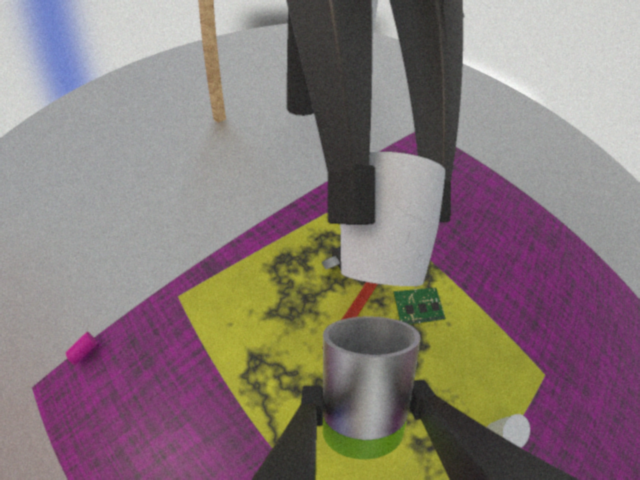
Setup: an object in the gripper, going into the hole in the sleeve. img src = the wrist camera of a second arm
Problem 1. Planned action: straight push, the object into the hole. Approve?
No. Tilt the object's rear end 6° to the left and 5° toward the viewer, pivoting on its leading end. Move the object 2 mm to the left and 7 mm away from the viewer. Then slide it straight in.

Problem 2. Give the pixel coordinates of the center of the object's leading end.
x=382, y=277

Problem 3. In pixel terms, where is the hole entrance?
x=371, y=334

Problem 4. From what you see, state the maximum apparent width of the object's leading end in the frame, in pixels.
82

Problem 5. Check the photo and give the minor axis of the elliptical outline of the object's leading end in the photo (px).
11

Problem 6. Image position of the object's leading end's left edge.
x=341, y=272

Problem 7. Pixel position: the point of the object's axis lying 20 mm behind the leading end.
x=390, y=210

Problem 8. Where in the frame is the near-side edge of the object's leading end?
x=383, y=284

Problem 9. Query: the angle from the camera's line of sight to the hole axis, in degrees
65

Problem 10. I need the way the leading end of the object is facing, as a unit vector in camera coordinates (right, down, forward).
[-0.11, 0.99, 0.03]

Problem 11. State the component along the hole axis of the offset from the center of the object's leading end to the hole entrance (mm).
22

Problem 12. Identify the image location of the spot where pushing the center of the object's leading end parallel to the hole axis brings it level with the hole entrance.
x=378, y=342
